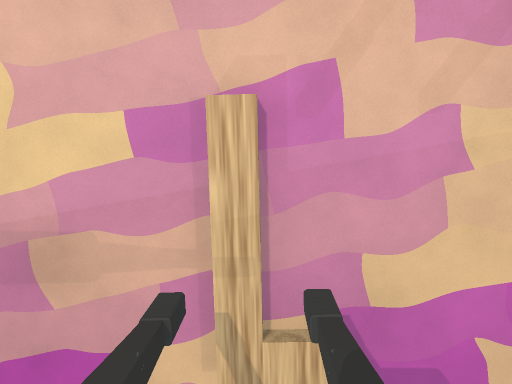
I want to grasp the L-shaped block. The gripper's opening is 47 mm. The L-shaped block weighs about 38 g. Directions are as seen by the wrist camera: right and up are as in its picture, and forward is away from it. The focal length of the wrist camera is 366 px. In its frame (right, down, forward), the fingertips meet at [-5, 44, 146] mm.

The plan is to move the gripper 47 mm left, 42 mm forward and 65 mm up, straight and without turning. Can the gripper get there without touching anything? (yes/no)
no
